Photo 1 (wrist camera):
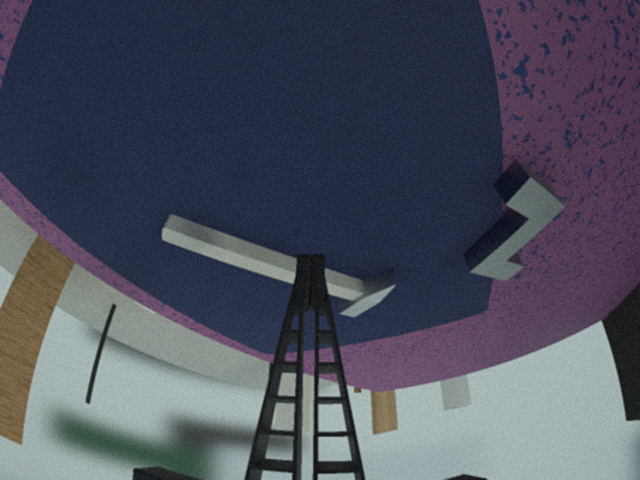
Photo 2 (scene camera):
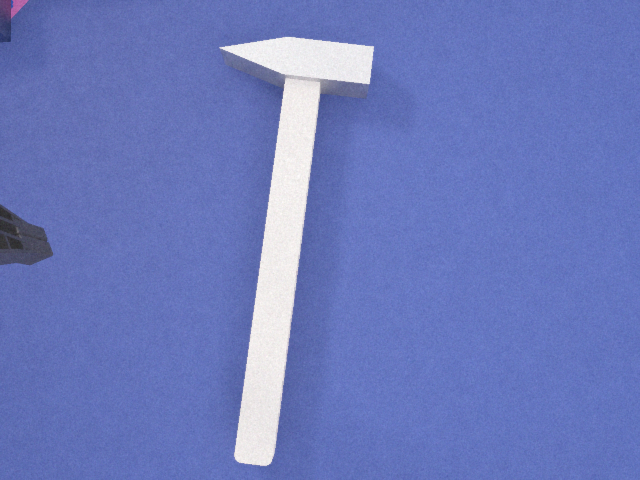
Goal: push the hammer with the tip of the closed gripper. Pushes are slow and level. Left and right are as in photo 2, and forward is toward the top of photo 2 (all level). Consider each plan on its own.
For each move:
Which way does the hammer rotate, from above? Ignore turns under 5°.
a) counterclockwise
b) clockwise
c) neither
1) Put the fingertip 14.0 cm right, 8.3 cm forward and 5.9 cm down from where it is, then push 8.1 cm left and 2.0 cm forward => b
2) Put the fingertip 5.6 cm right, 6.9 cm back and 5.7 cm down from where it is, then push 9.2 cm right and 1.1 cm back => a
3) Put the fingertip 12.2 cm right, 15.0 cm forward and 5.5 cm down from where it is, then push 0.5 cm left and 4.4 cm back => c
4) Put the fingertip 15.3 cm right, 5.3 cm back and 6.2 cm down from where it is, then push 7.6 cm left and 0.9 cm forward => b
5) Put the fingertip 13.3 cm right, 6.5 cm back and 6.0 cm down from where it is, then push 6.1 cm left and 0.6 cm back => b
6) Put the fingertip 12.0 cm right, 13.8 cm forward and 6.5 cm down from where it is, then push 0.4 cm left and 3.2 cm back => c
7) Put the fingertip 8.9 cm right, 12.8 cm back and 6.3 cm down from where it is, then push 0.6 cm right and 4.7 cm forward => c
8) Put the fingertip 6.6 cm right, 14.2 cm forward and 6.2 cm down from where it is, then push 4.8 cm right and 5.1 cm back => a
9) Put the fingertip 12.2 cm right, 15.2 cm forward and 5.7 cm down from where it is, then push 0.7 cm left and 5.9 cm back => c
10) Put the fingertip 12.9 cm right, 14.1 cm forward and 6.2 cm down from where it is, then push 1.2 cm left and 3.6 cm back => c
